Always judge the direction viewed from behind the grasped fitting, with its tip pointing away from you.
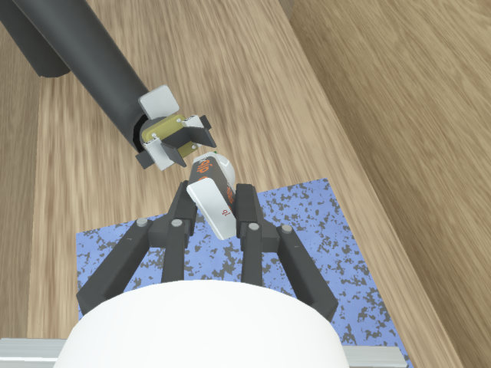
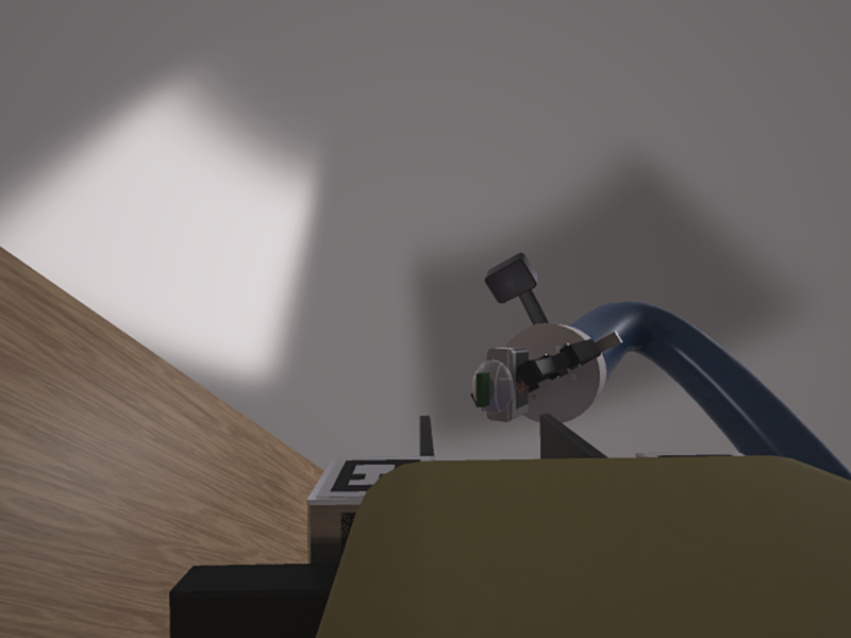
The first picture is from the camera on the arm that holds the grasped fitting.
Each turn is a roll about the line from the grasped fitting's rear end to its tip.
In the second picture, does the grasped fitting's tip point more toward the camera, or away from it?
Toward

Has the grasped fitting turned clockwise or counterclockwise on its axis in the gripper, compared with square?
Counterclockwise
